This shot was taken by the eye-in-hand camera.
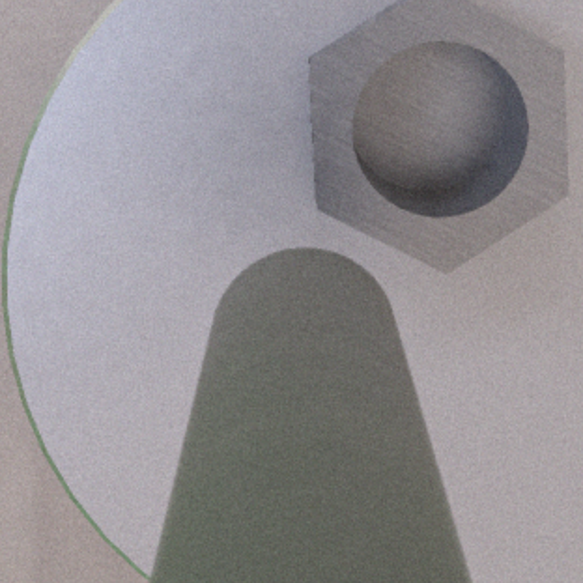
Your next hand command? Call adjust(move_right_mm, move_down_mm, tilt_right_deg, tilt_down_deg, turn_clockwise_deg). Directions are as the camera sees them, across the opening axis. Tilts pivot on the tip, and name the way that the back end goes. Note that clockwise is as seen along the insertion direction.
adjust(20.2, -18.6, 0, 2, 0)
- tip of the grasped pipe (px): (304, 339)
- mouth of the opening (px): (440, 129)
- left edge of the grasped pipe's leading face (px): (210, 342)
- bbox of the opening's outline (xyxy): [352, 41, 528, 217]
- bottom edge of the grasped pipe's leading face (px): (304, 431)
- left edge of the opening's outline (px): (352, 130)
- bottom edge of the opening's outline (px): (440, 217)
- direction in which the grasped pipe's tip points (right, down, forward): [-0.10, -0.05, 0.99]
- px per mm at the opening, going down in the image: 6.9
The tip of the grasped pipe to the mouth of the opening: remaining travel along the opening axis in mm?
Hard to tell from nearly end-on: about 27 to 51 mm. A side view would settle it.
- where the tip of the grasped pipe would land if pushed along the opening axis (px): (301, 259)
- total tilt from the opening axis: 2 deg
